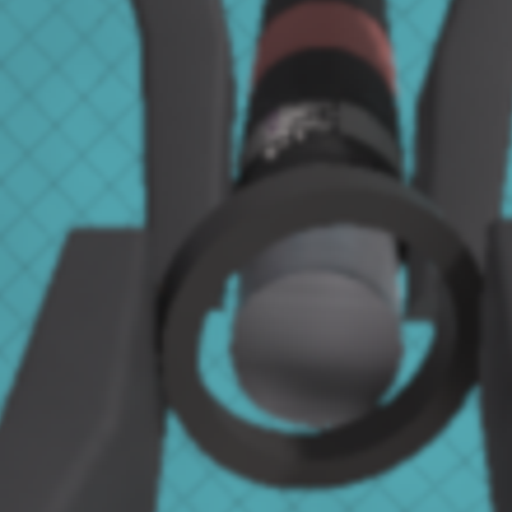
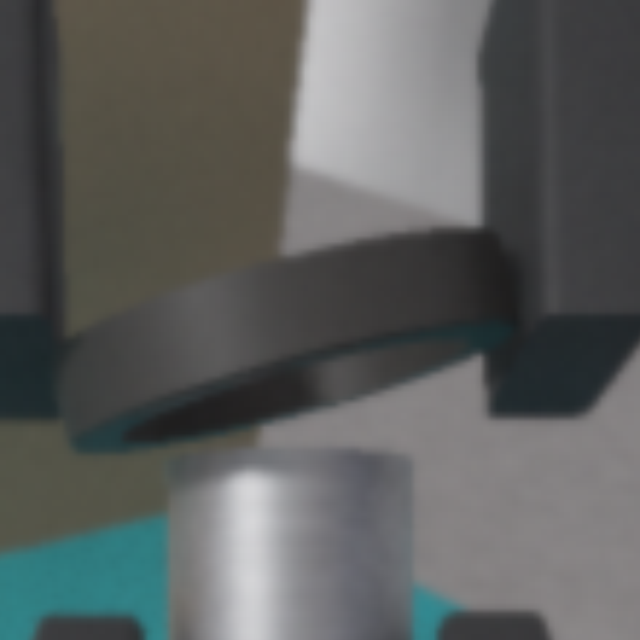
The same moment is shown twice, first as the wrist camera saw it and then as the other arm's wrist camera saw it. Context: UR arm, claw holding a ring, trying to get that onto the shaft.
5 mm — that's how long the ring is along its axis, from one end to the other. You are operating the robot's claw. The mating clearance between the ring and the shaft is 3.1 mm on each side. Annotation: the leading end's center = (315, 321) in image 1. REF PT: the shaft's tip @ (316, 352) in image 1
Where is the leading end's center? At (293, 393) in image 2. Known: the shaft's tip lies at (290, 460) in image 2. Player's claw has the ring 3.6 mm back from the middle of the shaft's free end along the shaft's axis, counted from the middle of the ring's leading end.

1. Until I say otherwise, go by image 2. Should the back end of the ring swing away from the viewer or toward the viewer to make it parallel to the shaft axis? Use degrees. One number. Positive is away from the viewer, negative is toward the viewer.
1
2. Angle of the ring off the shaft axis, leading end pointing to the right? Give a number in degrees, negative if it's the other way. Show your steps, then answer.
Leading end at (293, 393)
10 mm back along its center line: (253, 228)
If it were straight, that would be at (293, 223)
The difference has a component of 39.7 px to the left
At about 16.34 px/mm, that's 39.7 / 16.34 = 2.4 mm
Its back end leans asin(2.4 / 10) = 14° that way, so its leading end points to the right
Final answer: 14
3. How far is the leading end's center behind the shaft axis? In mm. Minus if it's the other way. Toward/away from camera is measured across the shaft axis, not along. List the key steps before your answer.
Image 2: leading end at (293, 393), shaft at (290, 460)
Image 1: leading end at (315, 321), shaft at (316, 352)
Let g be the gap along the axis, d the offset away from image 2's camera, and s the offset to the right in image 2
s ≈ 0.3 mm
In image 2 it looks 4.0 mm out along the axis: 1.0 g - 0.09 d = 4.0
In image 1 it looks -2.7 mm out along the axis: 0.47 g + 0.88 d - 0.02 s = -2.7
Solving: g = 3.6 mm, d = -5.0 mm
Final answer: -5.0
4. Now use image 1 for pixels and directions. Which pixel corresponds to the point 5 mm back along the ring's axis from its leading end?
(329, 347)
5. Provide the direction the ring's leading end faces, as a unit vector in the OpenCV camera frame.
[-0.23, -0.54, 0.81]
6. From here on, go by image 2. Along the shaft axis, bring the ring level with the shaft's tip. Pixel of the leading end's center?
(294, 452)
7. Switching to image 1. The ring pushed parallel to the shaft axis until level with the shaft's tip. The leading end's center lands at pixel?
(315, 303)
